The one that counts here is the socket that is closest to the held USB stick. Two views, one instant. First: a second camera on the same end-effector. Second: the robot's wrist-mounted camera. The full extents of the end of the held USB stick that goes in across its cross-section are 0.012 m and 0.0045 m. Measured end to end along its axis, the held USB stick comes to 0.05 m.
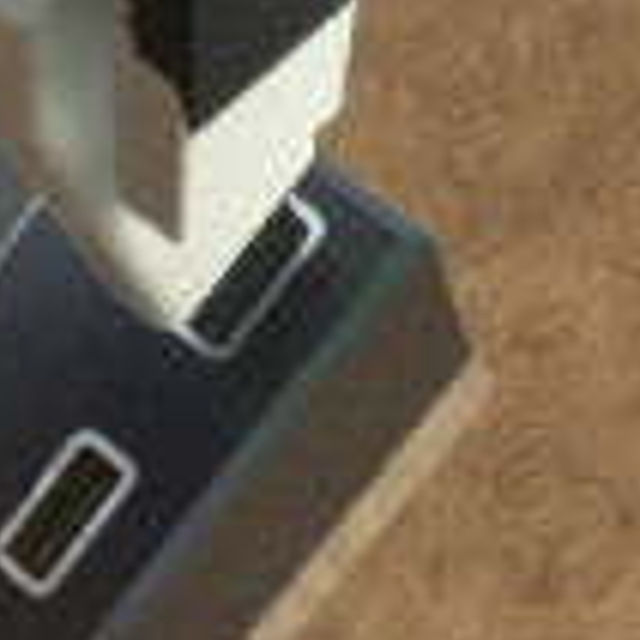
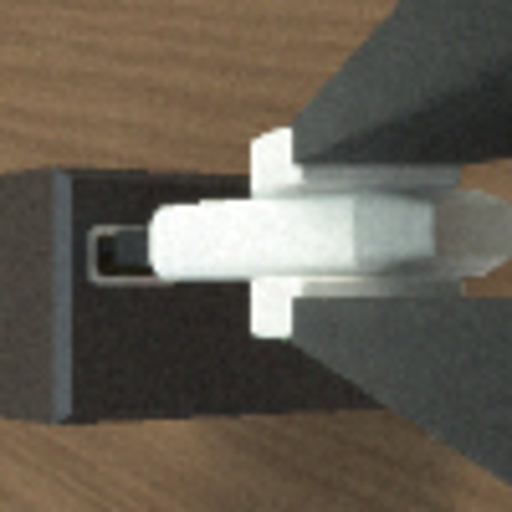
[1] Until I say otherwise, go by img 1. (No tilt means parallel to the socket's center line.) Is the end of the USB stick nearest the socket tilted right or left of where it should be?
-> left
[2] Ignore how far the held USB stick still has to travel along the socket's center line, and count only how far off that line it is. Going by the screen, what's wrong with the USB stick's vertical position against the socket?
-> It's low
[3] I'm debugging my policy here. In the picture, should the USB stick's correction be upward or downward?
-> Upward
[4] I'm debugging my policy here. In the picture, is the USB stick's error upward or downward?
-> Downward
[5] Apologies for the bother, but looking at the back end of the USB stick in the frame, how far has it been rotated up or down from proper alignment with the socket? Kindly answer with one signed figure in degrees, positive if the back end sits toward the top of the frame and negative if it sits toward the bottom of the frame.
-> +2°
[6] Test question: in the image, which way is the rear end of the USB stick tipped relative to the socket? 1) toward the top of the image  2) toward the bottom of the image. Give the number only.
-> 1
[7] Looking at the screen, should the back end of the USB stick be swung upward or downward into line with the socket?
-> downward
